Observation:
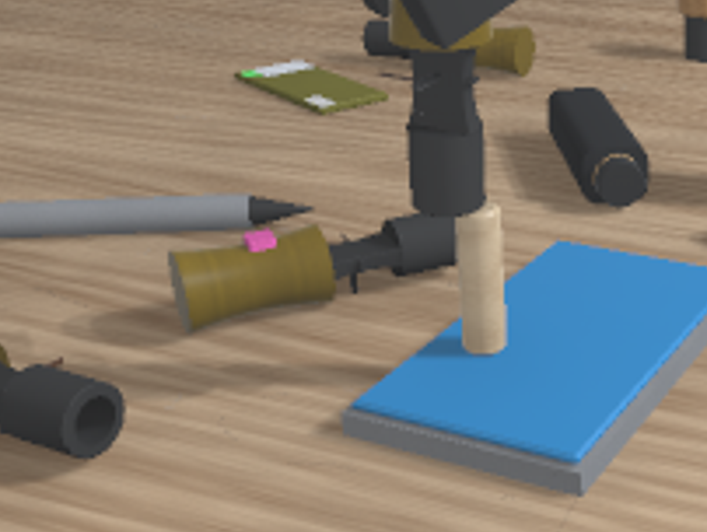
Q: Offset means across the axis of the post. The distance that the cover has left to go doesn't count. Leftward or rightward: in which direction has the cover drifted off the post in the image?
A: Leftward
